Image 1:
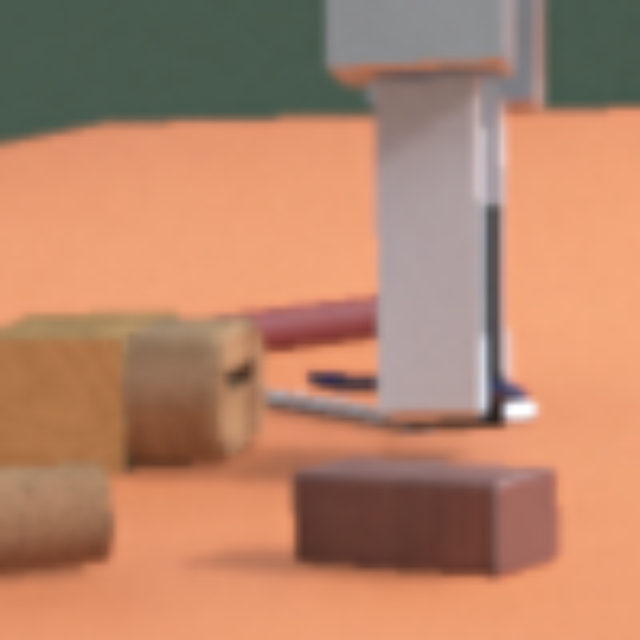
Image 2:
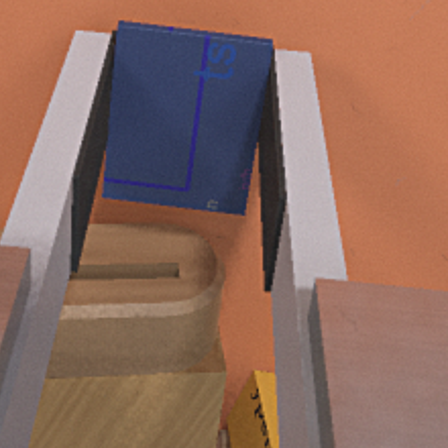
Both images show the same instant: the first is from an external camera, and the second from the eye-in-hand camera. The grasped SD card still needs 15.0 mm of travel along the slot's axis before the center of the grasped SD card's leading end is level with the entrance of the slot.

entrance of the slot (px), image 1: (239, 376)
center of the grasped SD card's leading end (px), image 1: (320, 381)
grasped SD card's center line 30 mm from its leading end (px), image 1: (506, 391)
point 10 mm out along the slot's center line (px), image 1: (300, 375)
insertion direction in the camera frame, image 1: [-0.96, 0.00, 0.27]
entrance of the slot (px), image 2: (106, 271)
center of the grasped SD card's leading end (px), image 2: (173, 203)
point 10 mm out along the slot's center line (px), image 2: (109, 227)
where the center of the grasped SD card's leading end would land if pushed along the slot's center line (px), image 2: (167, 270)
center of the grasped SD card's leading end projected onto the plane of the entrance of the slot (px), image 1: (228, 383)
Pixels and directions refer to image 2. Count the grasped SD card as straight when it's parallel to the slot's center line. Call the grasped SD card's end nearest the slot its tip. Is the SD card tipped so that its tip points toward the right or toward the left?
Its tip points toward the left.
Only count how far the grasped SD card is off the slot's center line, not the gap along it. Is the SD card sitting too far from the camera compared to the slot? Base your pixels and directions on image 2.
Yes
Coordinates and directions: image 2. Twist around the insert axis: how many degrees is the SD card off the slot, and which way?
10°, clockwise
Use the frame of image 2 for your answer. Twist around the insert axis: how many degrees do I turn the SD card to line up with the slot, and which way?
10°, counterclockwise
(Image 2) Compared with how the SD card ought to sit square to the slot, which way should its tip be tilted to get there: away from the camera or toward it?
Away from the camera
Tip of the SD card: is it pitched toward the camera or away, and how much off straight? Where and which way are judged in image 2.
Toward, 4°
